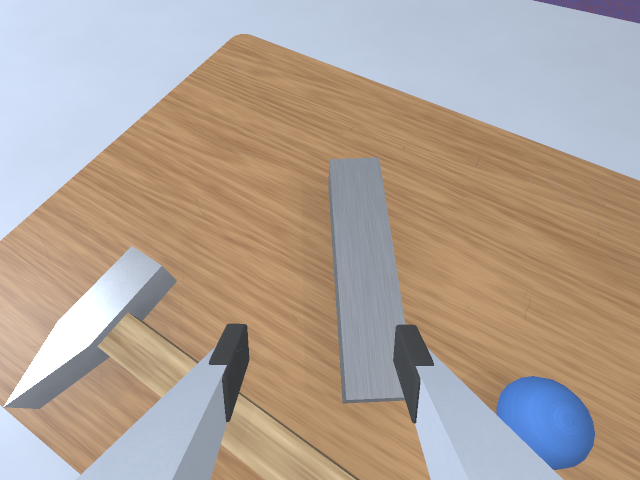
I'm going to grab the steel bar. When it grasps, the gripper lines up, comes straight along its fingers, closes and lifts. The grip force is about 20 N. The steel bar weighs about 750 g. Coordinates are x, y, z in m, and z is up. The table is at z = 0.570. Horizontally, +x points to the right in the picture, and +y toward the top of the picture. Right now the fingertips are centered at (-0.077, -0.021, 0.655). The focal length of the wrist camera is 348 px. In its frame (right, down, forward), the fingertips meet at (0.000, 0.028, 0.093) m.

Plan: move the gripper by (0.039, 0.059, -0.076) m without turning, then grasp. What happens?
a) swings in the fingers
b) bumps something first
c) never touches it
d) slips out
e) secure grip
b

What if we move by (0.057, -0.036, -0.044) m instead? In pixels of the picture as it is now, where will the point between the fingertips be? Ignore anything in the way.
(492, 479)

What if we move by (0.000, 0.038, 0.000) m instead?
(321, 220)
